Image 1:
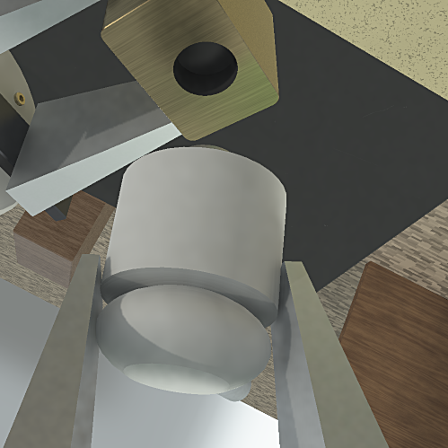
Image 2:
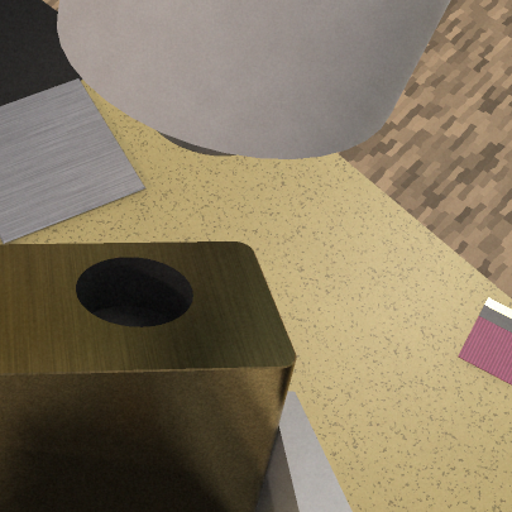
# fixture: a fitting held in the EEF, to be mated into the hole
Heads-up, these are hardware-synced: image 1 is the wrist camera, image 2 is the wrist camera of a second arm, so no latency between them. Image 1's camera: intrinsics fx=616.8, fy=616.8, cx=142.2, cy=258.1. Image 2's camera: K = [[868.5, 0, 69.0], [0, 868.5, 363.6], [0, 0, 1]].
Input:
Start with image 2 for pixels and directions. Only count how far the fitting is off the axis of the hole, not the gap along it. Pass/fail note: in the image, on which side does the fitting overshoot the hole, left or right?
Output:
Right

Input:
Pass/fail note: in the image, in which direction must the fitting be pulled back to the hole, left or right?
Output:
Left

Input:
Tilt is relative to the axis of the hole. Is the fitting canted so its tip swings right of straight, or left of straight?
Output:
Left

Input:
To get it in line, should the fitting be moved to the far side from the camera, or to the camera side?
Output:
To the far side from the camera, 1.1 mm.

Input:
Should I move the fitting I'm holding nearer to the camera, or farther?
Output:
I should move it farther.

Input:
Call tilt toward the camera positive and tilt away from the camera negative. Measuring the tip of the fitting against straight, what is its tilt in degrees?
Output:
-9°
